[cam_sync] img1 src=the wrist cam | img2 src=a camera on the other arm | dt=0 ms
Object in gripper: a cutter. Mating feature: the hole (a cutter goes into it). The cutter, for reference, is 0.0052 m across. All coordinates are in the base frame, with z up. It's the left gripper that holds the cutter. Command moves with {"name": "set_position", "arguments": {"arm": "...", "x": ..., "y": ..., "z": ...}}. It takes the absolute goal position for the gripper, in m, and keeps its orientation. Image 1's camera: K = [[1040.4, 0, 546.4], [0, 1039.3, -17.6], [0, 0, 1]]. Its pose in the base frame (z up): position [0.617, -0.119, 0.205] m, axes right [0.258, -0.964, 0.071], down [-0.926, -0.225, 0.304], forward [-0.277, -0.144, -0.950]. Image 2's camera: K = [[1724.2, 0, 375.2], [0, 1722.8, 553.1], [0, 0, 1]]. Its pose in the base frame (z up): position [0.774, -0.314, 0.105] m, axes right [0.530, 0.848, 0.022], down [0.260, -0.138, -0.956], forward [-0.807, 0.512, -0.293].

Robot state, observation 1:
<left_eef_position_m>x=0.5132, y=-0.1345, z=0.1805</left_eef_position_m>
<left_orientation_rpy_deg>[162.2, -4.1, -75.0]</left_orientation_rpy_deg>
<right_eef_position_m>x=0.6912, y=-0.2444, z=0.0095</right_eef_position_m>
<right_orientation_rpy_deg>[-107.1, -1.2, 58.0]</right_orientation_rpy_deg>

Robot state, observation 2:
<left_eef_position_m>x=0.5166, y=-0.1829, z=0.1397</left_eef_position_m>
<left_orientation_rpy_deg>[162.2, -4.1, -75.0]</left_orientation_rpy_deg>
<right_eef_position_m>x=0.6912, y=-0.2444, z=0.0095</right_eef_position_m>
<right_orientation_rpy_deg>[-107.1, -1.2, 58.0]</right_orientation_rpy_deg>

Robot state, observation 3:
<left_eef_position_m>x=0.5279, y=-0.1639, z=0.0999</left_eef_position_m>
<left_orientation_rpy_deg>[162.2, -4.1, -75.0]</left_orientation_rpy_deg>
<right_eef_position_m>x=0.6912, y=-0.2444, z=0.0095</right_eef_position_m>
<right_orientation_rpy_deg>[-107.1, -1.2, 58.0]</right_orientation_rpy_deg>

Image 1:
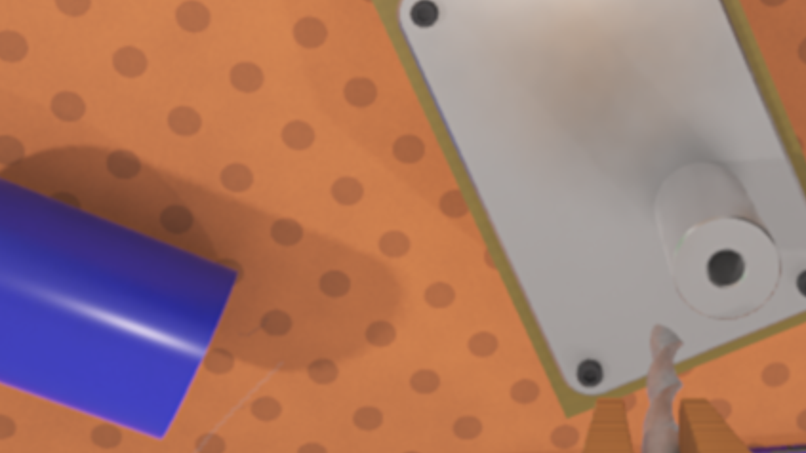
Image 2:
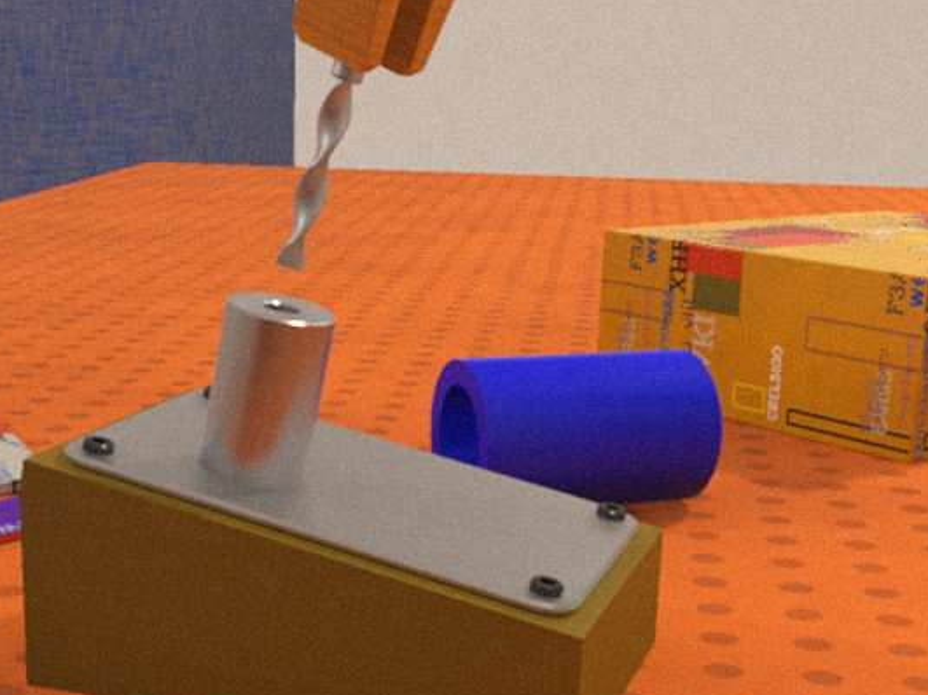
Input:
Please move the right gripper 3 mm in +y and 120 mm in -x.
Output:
{"name": "set_position", "arguments": {"arm": "right", "x": 0.5712, "y": -0.2414, "z": 0.0095}}

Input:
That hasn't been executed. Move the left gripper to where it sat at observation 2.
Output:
{"name": "set_position", "arguments": {"arm": "left", "x": 0.5166, "y": -0.1829, "z": 0.1397}}

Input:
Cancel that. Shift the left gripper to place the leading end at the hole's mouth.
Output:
{"name": "set_position", "arguments": {"arm": "left", "x": 0.5390, "y": -0.1715, "z": 0.0954}}
